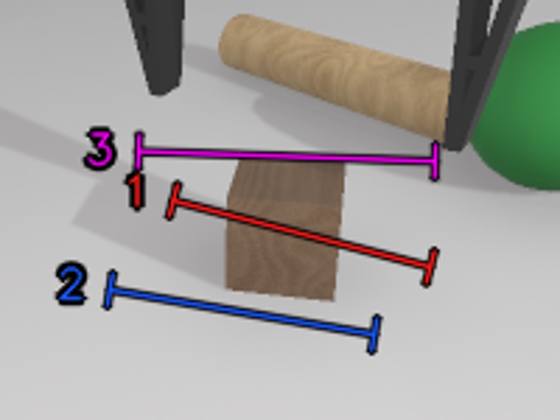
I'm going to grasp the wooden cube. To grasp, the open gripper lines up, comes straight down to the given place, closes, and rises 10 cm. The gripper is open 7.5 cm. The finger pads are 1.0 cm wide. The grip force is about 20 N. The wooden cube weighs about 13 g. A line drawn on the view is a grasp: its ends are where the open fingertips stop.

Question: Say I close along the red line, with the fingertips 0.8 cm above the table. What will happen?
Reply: It's held firmly, and lifts cleanly.
